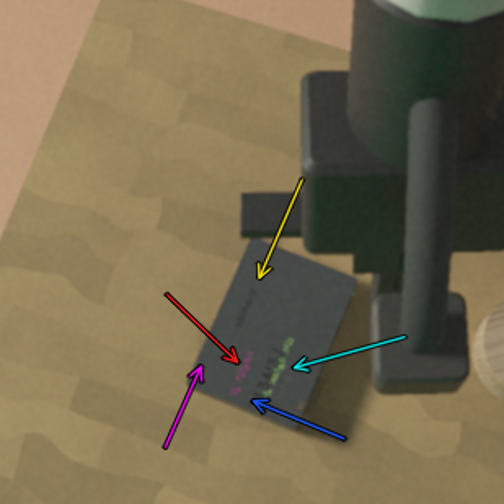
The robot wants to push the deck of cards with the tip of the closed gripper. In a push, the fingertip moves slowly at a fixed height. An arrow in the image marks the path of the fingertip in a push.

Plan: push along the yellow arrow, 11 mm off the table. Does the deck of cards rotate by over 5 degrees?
Yes
